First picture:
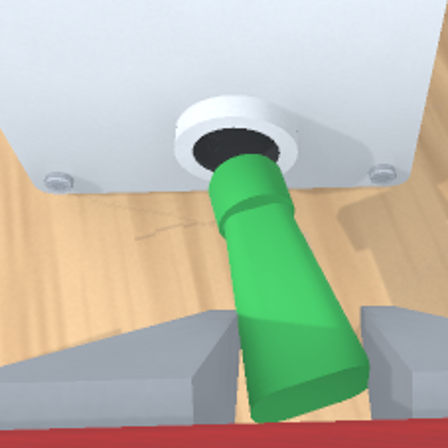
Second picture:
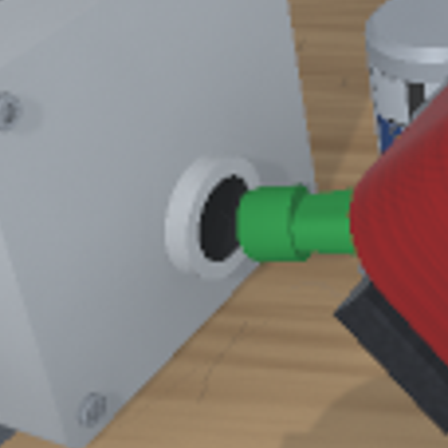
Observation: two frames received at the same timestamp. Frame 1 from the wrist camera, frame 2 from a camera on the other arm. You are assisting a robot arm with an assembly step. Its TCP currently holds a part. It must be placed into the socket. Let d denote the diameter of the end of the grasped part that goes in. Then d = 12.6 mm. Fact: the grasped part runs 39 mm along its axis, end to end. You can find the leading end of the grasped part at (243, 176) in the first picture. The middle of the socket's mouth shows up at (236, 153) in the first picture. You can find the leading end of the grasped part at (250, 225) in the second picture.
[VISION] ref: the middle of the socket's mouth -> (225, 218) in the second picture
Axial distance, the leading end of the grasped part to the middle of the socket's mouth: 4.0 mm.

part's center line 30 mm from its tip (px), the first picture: (294, 336)
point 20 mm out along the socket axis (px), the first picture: (232, 261)
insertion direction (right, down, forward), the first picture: [-0.02, -0.80, 0.60]
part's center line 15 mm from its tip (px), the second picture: (335, 221)
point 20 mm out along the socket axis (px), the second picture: (328, 245)
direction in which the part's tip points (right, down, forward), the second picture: [-0.98, 0.05, 0.19]
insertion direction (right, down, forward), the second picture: [-0.92, -0.19, 0.36]
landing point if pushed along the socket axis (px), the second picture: (230, 220)
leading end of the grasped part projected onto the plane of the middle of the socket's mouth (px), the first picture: (243, 156)

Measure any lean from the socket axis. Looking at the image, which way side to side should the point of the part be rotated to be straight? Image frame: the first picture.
Right

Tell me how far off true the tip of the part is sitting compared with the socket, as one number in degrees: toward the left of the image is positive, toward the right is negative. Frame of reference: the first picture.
15°

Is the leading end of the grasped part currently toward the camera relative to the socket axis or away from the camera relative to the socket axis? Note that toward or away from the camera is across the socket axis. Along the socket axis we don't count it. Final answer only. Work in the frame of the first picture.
away

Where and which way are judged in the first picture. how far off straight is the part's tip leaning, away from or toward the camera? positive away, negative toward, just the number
+8°

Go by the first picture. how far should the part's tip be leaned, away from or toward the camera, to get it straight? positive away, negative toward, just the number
-8°
